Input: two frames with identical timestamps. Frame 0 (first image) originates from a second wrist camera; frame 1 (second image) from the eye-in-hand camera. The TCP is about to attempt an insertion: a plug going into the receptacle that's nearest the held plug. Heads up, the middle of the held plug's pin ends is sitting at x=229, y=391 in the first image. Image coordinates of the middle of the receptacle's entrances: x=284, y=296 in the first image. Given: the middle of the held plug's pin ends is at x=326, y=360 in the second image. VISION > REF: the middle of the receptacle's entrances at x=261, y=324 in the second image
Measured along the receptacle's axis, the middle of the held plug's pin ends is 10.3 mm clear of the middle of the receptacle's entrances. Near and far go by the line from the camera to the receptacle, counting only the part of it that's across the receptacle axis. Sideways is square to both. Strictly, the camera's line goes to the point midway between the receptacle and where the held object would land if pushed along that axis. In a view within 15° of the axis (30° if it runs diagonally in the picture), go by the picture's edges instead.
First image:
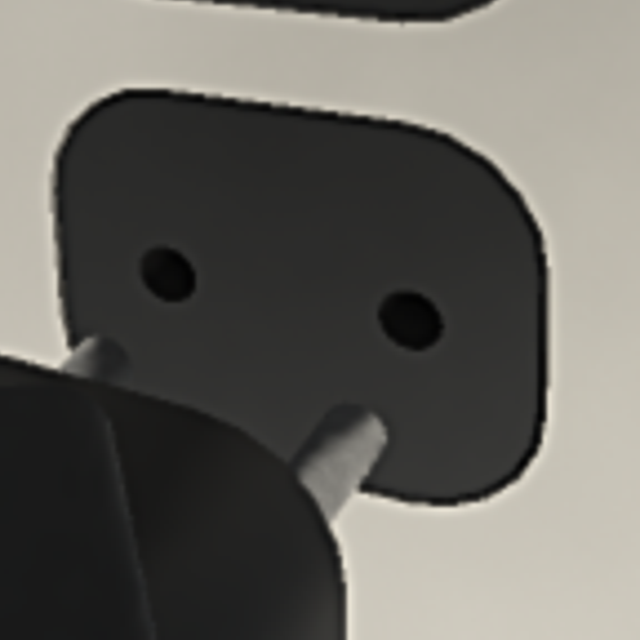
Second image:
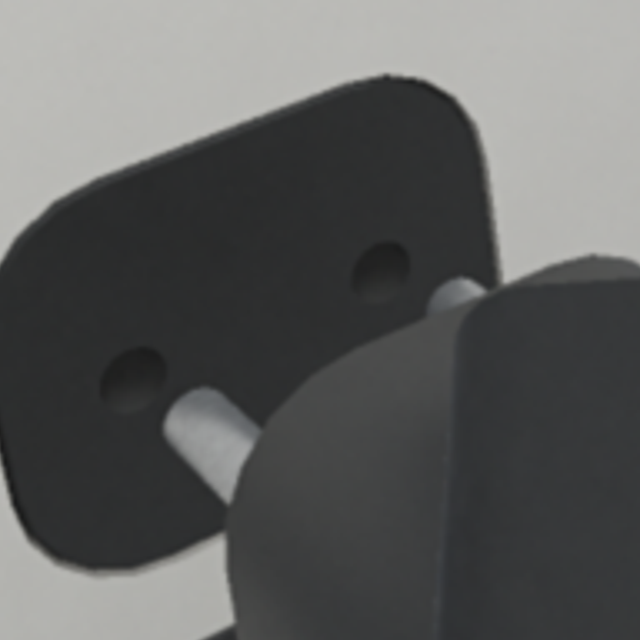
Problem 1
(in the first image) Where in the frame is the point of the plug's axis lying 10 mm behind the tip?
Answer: x=164, y=468
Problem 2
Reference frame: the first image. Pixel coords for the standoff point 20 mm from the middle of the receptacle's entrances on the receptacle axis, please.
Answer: x=168, y=431
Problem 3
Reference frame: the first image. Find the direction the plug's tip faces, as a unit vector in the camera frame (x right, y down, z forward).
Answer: [0.55, -0.37, 0.74]
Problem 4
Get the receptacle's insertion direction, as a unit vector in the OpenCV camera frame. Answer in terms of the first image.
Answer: [0.53, -0.34, 0.78]
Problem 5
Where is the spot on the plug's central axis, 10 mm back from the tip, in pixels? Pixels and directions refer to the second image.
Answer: x=406, y=424
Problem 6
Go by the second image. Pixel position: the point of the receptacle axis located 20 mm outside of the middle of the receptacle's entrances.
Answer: x=404, y=462
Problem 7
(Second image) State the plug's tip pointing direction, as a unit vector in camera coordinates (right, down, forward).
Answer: [-0.58, -0.22, 0.78]
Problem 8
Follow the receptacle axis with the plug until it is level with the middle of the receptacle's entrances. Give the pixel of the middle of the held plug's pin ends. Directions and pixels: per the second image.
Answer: x=256, y=294
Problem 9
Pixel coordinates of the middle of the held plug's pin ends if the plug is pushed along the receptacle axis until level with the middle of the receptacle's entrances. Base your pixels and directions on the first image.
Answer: x=285, y=325
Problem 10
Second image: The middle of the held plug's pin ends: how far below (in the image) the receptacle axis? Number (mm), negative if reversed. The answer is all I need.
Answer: -1.2
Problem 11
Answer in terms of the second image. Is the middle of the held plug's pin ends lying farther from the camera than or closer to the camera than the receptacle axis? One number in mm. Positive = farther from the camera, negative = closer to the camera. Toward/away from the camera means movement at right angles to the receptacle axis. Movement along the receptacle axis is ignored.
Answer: -2.1
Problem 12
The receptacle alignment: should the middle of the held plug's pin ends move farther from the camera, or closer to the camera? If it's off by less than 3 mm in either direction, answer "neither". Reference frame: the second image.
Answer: neither
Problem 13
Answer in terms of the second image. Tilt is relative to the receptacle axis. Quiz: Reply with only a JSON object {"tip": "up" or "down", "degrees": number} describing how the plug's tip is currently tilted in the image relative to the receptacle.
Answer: {"tip": "down", "degrees": 2.7}
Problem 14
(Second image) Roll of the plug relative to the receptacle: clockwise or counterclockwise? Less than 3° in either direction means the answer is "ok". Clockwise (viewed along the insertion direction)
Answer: ok
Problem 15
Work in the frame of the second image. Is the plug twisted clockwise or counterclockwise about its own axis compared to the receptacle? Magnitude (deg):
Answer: 2.2° clockwise
